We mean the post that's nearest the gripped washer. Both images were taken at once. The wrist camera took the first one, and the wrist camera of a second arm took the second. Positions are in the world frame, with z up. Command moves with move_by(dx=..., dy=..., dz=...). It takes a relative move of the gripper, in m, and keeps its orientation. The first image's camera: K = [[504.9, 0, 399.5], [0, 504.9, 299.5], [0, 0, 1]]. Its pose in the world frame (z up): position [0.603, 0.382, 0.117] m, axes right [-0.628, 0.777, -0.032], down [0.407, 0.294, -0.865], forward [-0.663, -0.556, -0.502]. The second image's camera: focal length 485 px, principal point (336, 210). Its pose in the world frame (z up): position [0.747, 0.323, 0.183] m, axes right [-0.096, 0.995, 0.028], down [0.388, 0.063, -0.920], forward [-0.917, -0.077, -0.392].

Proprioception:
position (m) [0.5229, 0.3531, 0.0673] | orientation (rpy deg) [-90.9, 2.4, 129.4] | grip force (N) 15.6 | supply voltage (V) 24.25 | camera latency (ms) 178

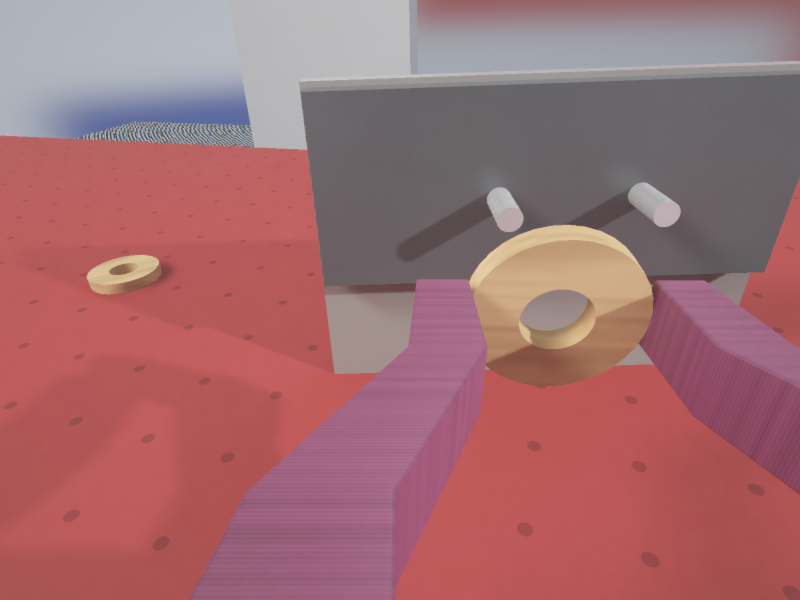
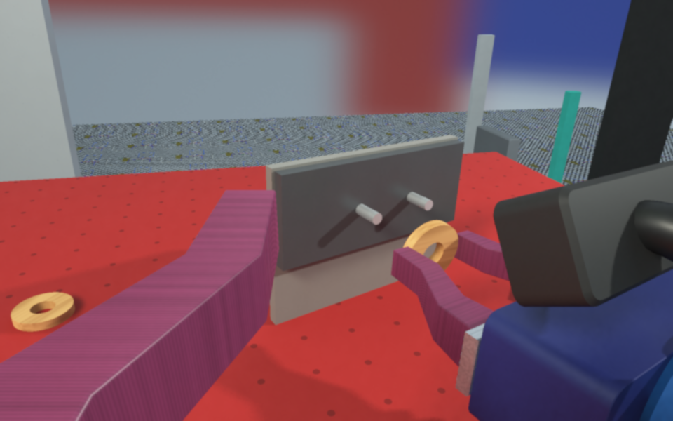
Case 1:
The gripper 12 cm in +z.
move_by(dx=0.0000, dy=0.0000, dz=0.1200)
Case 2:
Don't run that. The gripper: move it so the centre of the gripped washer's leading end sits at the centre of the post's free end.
move_by(dx=-0.0313, dy=-0.0258, dz=0.0014)
